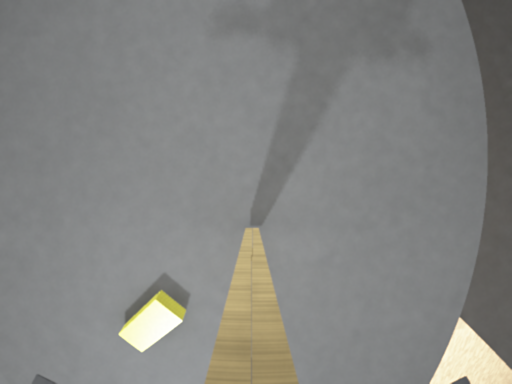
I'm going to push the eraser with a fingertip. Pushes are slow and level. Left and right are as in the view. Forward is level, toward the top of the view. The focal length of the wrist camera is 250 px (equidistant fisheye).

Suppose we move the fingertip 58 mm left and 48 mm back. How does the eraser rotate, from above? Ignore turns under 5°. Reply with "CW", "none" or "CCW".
CCW

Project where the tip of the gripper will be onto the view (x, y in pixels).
[156, 303]

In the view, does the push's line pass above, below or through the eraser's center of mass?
Above it
